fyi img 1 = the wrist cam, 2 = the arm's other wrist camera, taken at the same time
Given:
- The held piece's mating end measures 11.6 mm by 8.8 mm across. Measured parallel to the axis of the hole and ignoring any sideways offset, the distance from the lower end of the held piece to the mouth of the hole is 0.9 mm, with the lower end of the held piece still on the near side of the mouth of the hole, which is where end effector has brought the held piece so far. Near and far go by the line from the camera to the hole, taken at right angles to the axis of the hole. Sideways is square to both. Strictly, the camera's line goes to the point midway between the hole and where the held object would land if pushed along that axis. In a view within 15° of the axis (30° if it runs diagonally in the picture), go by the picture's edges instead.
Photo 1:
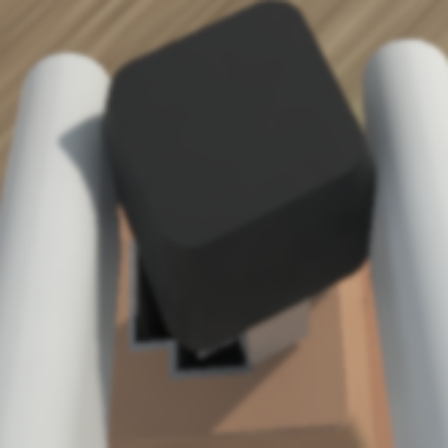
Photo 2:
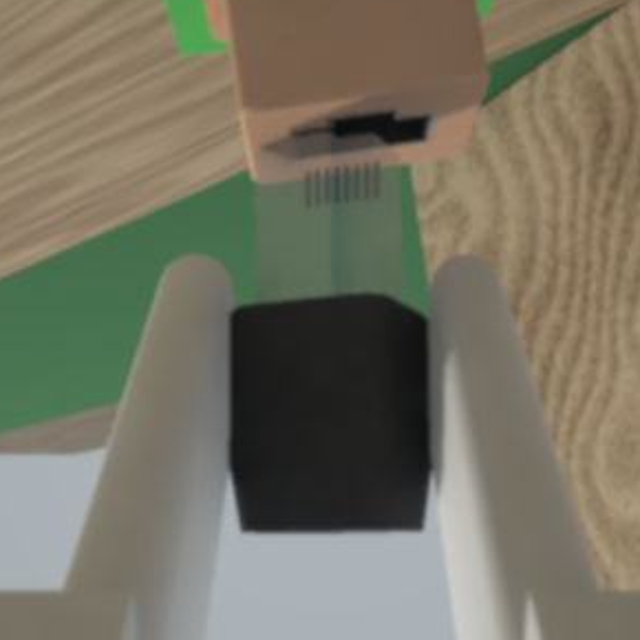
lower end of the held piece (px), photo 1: [249, 281]
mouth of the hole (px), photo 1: [209, 287]
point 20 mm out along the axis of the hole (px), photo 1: [159, 207]
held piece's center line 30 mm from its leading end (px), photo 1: [236, 143]
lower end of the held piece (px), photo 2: [327, 151]
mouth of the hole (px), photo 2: [362, 136]
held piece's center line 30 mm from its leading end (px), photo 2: [332, 478]
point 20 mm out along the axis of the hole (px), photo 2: [396, 348]
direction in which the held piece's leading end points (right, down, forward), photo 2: [-0.01, -0.99, 0.15]
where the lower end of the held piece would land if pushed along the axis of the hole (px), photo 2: [326, 141]
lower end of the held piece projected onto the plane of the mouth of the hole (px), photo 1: [251, 285]
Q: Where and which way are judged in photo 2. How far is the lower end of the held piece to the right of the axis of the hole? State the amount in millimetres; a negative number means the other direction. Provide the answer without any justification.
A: -3
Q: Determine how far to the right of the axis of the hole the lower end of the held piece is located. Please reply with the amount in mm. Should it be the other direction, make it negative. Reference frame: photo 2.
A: -3
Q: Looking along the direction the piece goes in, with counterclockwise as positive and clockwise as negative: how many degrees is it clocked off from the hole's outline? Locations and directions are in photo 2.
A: 23°
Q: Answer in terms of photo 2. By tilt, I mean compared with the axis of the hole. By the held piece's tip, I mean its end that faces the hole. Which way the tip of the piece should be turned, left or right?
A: It should be turned to the left.
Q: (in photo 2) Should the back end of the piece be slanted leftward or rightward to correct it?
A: It should be slanted rightward.
